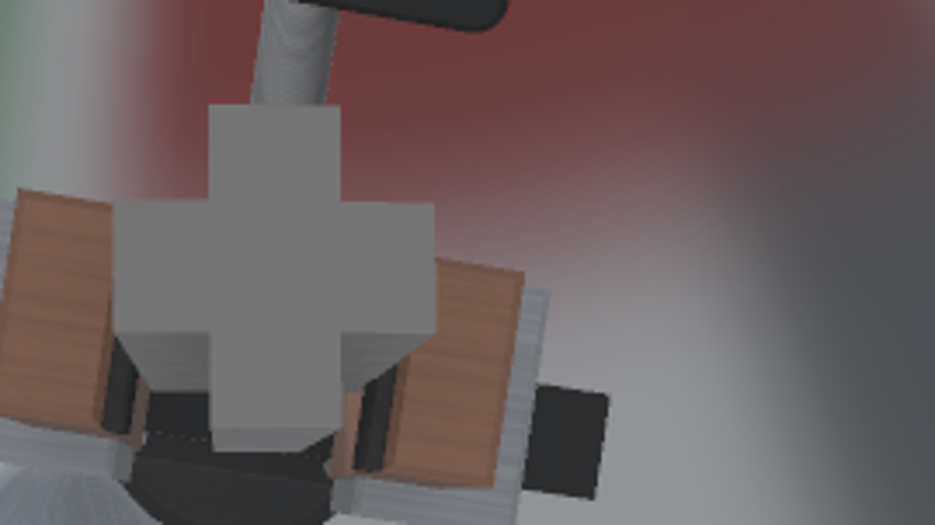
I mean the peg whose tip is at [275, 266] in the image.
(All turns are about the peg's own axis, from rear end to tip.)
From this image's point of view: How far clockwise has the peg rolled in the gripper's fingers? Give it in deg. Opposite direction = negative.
-9
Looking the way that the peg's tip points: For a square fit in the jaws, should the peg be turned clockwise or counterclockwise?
counterclockwise
